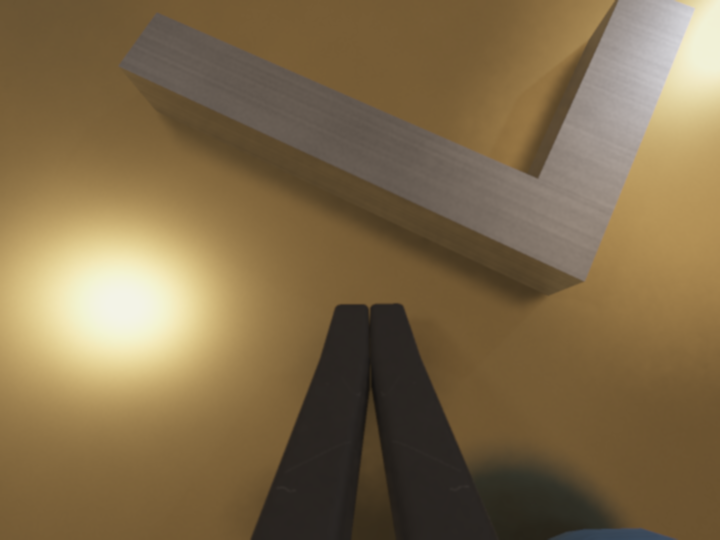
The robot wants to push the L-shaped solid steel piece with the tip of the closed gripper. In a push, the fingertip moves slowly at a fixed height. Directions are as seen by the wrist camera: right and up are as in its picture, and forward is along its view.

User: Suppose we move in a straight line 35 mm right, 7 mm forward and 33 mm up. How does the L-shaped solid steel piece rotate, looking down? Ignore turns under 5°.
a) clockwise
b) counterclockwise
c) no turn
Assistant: b
